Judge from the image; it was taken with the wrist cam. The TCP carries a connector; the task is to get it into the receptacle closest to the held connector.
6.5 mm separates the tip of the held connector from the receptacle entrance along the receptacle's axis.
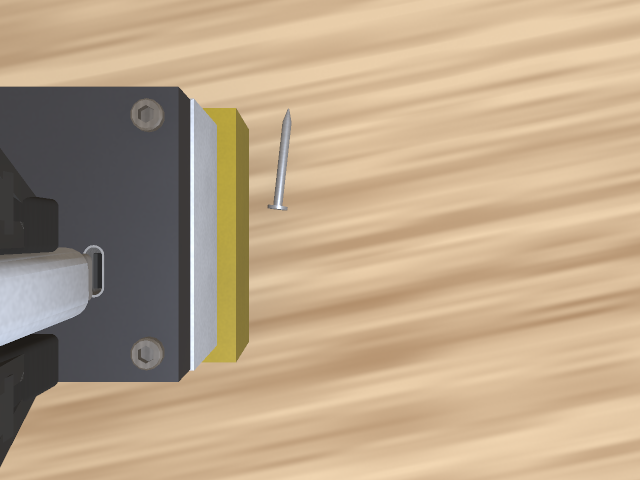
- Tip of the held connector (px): [85, 277]
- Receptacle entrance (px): [93, 271]
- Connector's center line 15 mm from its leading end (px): [37, 289]
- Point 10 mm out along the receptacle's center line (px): [67, 275]
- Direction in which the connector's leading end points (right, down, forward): [0.00, -0.03, 1.00]
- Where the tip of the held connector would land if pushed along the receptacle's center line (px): [101, 274]
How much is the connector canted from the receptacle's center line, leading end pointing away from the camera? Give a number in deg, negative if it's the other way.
-1
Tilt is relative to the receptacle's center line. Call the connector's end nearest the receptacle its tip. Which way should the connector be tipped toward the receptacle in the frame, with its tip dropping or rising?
dropping
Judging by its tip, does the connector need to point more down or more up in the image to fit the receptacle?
down
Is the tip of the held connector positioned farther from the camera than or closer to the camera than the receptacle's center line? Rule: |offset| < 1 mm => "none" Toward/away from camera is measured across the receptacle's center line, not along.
Closer
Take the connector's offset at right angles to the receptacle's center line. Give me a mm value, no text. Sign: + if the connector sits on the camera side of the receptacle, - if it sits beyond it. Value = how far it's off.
1.3
